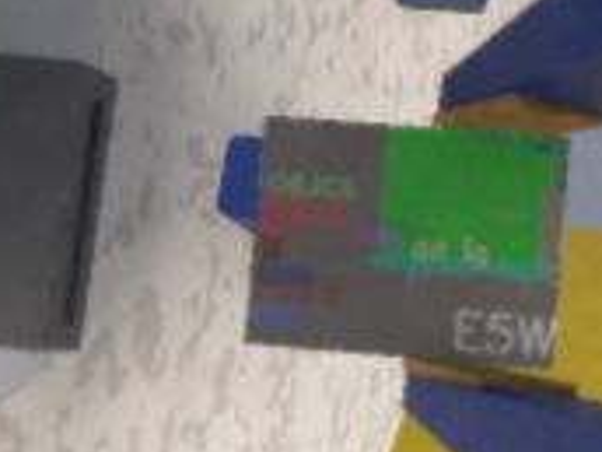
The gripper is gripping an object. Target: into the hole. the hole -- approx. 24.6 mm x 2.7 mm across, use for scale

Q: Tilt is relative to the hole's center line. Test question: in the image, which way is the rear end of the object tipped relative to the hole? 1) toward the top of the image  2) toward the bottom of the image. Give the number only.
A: 1
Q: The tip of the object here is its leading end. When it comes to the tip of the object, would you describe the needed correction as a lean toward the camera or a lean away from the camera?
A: Away
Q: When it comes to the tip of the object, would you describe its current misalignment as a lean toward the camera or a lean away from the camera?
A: Toward
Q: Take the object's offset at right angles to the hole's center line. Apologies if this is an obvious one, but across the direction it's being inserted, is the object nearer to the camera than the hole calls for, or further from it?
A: nearer
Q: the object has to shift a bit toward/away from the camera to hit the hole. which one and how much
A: away, 1.3 mm
